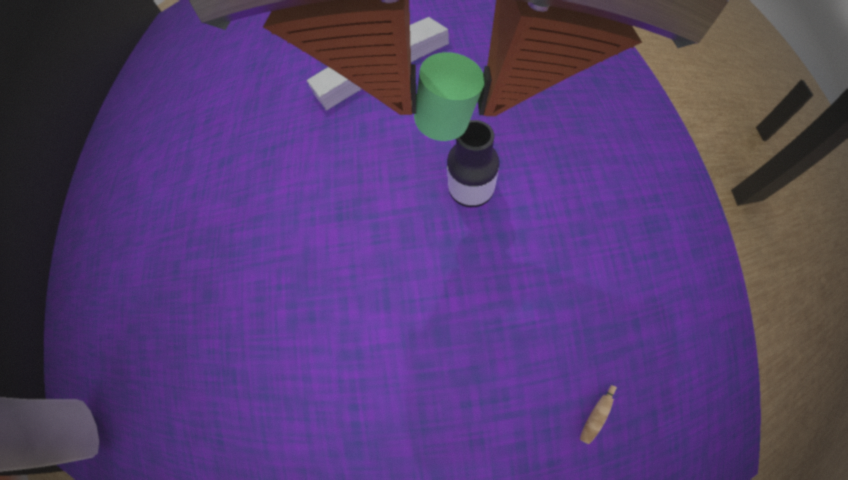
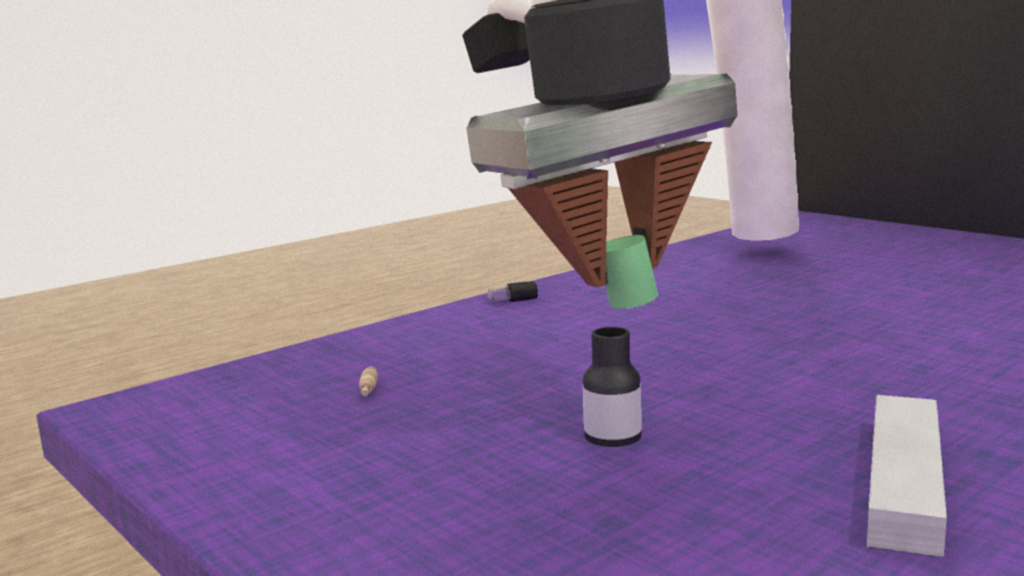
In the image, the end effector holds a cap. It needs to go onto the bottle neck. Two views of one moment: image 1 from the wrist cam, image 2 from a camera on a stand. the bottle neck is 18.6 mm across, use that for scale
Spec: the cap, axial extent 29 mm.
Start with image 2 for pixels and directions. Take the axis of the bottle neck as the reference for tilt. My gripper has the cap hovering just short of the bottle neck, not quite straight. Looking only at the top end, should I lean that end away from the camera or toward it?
Away from the camera.
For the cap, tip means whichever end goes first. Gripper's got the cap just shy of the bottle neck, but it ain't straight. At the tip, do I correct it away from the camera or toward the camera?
Toward
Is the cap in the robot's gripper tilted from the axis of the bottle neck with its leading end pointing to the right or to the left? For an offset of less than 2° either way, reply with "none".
right
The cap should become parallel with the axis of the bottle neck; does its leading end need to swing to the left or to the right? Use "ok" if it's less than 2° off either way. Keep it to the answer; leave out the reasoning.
left
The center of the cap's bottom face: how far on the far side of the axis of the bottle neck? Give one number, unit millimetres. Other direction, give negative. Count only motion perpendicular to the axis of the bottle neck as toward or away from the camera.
+10.0
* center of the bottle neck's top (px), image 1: [475, 134]
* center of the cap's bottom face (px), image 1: [441, 118]
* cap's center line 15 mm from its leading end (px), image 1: [446, 97]
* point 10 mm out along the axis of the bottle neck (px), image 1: [476, 120]
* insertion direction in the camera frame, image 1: [0.09, 0.32, 0.94]
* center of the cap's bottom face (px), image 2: [634, 299]
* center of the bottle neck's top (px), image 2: [610, 332]
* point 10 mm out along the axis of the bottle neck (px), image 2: [610, 312]
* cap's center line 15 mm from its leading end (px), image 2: [627, 271]
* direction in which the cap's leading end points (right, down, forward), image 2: [0.26, 0.93, 0.26]
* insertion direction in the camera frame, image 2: [0.05, 0.96, 0.26]
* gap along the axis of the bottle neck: 13.1 mm
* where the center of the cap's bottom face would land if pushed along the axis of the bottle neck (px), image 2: [634, 325]
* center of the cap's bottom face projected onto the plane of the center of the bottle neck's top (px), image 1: [442, 135]
